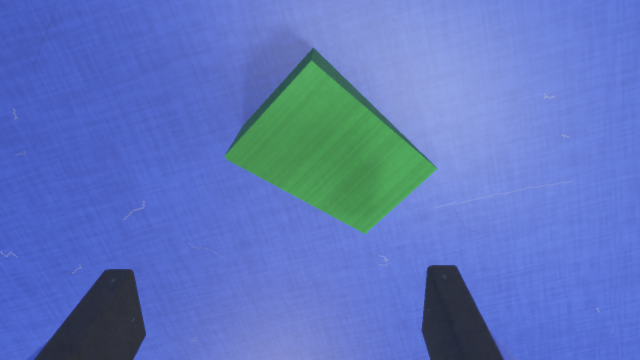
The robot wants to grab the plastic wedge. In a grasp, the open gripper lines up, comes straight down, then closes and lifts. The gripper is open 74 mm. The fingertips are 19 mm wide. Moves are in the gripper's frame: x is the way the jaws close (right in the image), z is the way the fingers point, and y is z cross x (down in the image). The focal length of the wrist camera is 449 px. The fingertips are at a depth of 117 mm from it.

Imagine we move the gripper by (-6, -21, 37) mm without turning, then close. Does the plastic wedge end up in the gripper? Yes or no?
No
